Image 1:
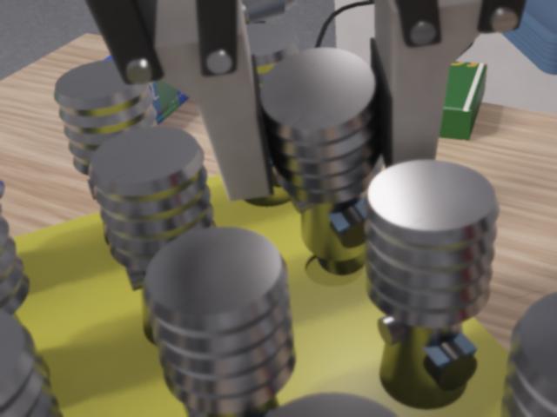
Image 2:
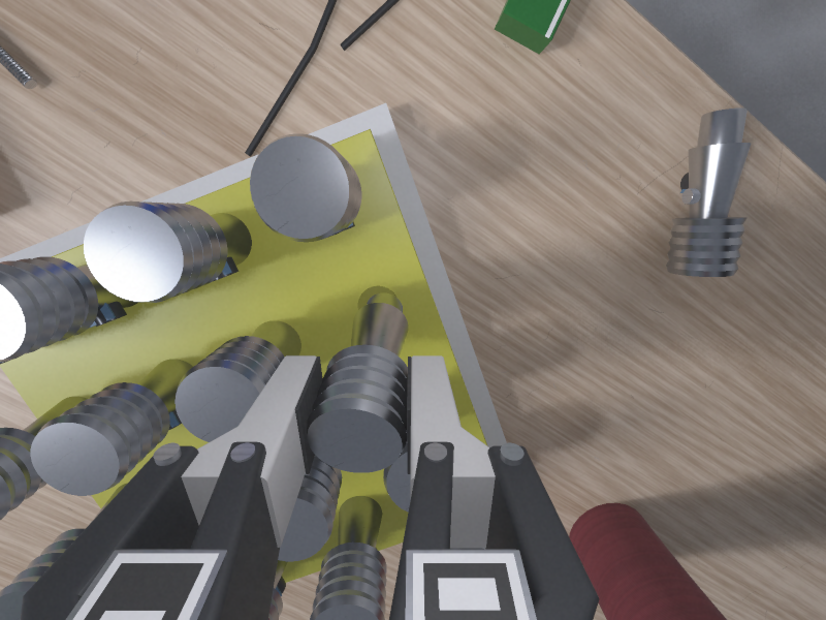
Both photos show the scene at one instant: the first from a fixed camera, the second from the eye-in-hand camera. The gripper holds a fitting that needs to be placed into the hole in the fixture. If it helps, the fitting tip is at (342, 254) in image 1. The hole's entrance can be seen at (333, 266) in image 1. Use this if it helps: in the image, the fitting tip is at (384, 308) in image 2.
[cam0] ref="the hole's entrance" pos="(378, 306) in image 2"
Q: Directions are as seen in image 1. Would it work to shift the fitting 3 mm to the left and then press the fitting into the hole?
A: No. Tilt the fitting's back end 4° to the right and 18° away from the viewer, pivoting on its tip. Then make that move, and guide it straight in.
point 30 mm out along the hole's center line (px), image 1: (329, 180)
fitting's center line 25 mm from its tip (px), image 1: (334, 202)
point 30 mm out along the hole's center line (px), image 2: (374, 326)
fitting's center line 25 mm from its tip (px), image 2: (376, 345)
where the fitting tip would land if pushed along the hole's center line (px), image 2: (385, 305)
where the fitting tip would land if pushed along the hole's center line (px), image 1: (343, 265)

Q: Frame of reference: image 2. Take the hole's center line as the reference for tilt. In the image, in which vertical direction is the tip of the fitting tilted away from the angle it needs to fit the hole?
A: Up

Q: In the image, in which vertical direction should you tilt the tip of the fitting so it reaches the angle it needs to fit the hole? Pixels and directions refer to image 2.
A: Down
